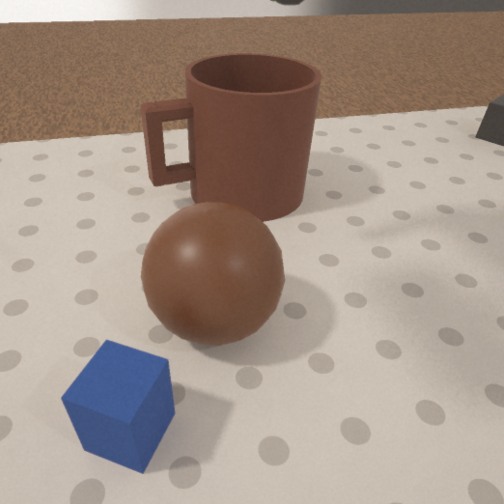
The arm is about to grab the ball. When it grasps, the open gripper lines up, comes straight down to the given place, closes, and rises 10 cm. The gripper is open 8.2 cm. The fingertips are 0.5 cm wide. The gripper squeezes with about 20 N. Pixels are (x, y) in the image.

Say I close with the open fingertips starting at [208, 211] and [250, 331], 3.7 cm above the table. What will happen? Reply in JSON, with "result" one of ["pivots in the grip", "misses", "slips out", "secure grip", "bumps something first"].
{"result": "secure grip"}
